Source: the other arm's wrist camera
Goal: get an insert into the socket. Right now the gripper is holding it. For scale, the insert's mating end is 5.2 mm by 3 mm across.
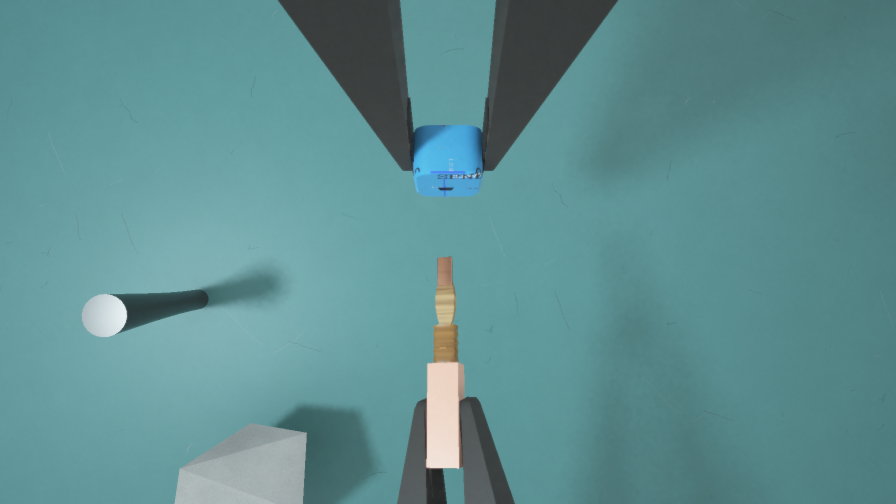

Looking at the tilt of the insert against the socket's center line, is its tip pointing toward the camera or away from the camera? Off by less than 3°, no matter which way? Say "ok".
Away
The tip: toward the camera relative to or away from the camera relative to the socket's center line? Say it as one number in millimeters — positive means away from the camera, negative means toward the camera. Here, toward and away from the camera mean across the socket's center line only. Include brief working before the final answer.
Tip at (445, 258), socket at (445, 188)
Gap along the axis ≈ 23.4 mm
Pushed straight in, it lands at (445, 191)
Its miss has a component of 2.6 px away from the camera
Scale that way ≈ 0.89 px/mm
Offset = 2.6 / 0.89 = 2.9 mm
=> 2.9
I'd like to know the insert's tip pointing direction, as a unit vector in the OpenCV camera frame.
[0.00, -0.95, 0.31]
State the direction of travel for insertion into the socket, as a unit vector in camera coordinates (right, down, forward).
[0.00, -0.98, 0.19]
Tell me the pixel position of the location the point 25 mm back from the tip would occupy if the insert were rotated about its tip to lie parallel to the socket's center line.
(445, 333)
